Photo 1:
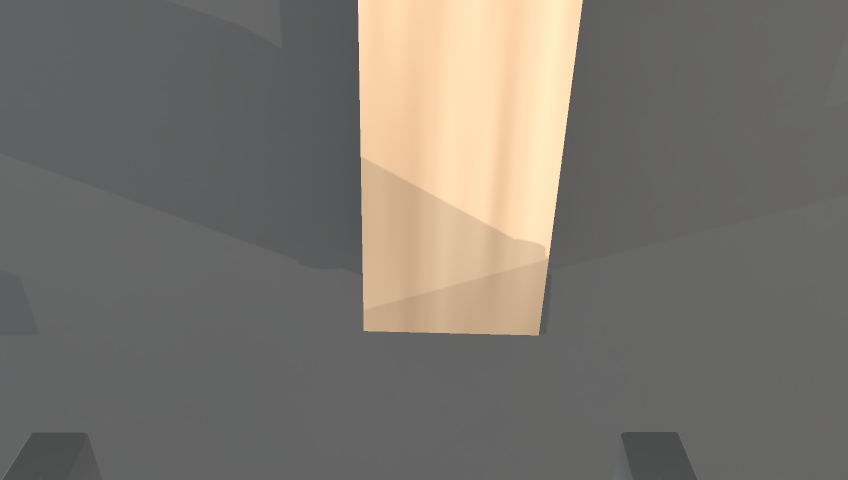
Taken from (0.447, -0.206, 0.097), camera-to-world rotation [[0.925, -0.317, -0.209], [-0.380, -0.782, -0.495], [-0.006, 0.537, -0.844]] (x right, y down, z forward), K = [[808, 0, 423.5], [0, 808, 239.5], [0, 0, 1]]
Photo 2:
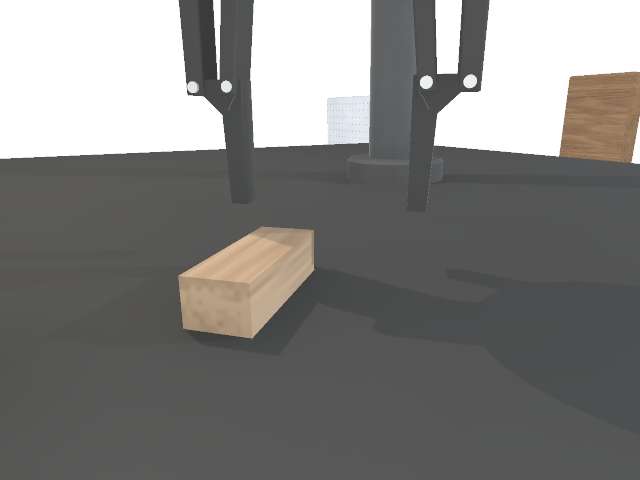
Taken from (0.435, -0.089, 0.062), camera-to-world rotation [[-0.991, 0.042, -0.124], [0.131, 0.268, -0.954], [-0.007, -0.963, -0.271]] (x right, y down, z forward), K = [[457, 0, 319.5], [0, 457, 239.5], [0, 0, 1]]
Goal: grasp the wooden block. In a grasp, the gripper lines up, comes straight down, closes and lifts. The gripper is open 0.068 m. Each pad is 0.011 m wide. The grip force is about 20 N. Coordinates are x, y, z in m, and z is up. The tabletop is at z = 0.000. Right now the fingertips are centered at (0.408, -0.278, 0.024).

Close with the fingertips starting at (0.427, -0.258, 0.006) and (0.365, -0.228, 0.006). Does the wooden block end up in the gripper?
No.
